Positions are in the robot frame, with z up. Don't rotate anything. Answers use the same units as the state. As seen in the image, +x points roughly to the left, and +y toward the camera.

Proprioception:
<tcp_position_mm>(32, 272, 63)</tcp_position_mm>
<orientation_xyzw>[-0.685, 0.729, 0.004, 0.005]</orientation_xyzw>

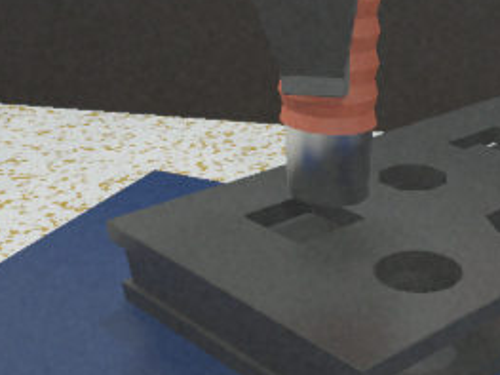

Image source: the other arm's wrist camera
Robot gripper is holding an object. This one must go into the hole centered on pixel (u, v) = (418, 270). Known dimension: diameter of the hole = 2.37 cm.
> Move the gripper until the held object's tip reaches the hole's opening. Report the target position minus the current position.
(-24, 29, -8)
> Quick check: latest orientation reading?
[-0.685, 0.729, 0.004, 0.005]
